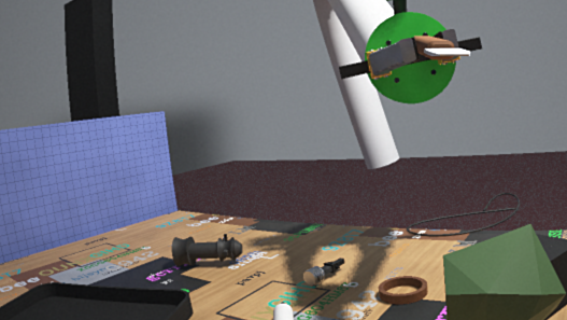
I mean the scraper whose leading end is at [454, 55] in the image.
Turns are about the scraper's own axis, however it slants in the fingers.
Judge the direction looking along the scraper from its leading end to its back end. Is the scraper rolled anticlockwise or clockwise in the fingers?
Clockwise
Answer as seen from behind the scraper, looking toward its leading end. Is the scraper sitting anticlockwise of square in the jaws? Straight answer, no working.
Yes
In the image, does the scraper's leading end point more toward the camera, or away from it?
Toward
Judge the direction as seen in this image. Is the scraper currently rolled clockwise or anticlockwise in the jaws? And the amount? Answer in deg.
Clockwise, 11.2°
